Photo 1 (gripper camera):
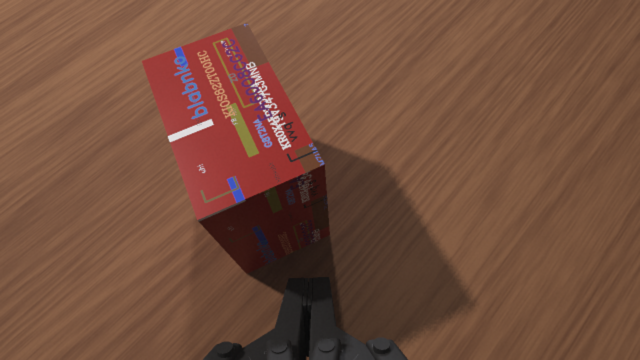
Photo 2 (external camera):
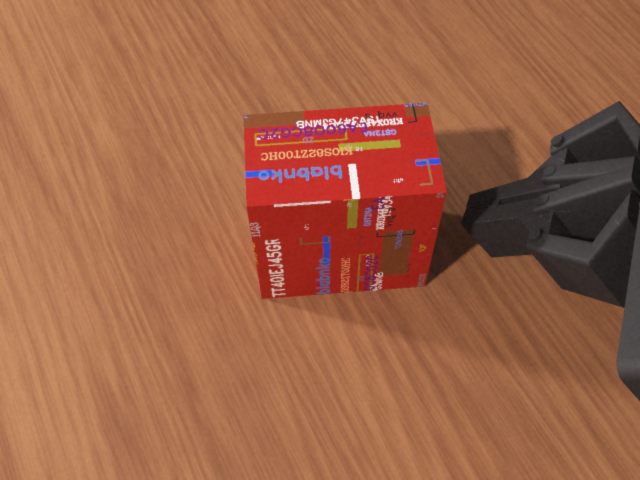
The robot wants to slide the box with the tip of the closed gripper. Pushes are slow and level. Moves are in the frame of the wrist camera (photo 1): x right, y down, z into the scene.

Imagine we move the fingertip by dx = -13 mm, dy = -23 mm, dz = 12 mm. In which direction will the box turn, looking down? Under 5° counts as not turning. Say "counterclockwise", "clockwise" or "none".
none

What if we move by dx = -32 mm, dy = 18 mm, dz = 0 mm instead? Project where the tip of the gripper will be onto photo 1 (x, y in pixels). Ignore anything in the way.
(223, 350)

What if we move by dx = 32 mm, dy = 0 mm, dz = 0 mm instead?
(396, 303)
